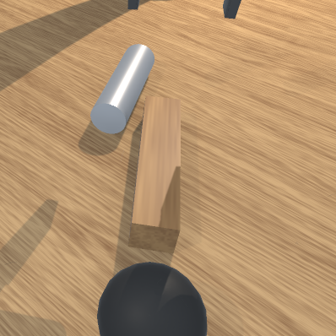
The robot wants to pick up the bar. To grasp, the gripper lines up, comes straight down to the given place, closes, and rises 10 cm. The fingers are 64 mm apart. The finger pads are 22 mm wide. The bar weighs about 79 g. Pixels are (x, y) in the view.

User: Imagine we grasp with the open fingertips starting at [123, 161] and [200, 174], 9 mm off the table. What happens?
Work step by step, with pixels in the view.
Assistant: Way in: clear.
The fingers overlap it by 19 mm from their tips.
Width at the pads: 32 mm
Once gripped, the pads press on it head-on.
Weight: about 79 g
Center of mass: [157, 163], 1 mm horizontally from the middle of where it's gripped
The pads can hold that.
Answer: It's held firmly, and lifts cleanly.
